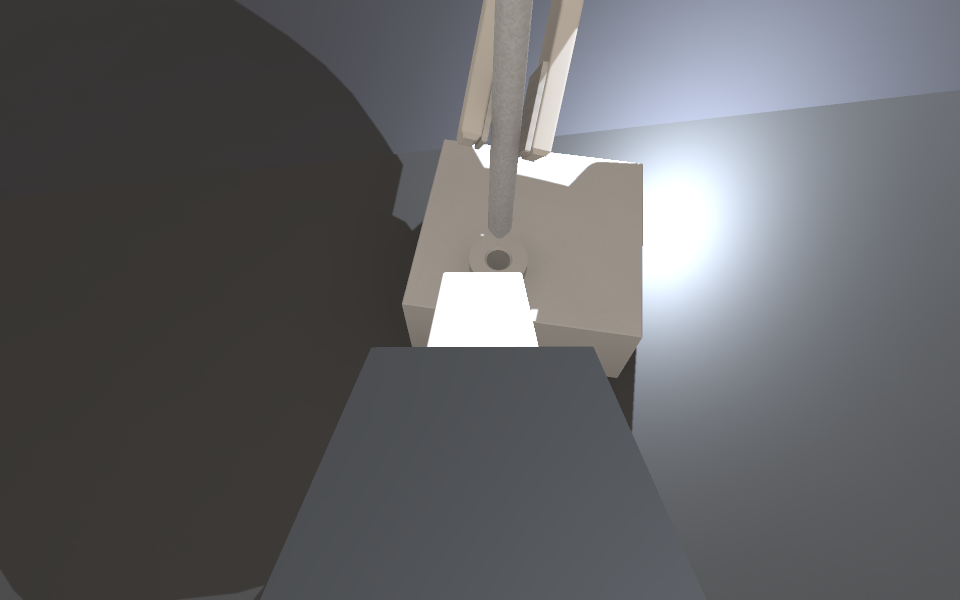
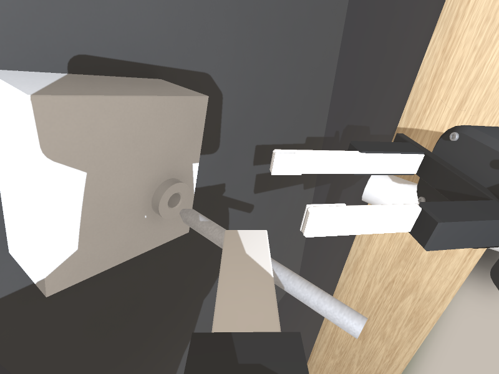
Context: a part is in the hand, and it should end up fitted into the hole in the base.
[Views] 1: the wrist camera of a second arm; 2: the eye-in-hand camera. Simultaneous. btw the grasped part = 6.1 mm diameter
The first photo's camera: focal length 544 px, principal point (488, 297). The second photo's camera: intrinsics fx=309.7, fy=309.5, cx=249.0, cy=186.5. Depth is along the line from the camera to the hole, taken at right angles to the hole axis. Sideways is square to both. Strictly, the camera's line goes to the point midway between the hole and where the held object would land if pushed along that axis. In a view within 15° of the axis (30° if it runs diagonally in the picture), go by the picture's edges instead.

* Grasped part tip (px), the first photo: (499, 234)
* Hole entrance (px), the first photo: (498, 258)
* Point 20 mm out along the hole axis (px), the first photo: (501, 211)
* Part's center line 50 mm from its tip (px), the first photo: (509, 69)
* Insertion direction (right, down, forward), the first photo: [-0.02, 0.50, 0.87]
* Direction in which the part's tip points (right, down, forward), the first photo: [-0.02, 0.50, 0.87]
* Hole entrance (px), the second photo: (175, 201)
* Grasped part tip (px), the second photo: (182, 212)
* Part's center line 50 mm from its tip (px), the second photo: (295, 284)
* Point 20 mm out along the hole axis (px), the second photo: (212, 224)
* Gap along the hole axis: 7.3 mm
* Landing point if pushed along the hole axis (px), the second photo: (169, 203)
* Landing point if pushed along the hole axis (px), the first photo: (498, 250)

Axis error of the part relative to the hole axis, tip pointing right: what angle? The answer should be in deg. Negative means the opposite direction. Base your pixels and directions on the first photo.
0

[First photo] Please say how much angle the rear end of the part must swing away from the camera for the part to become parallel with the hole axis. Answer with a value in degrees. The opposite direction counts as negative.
0

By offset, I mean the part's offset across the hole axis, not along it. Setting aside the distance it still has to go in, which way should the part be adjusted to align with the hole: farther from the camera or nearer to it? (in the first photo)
Nearer

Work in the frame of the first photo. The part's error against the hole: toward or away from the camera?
Away
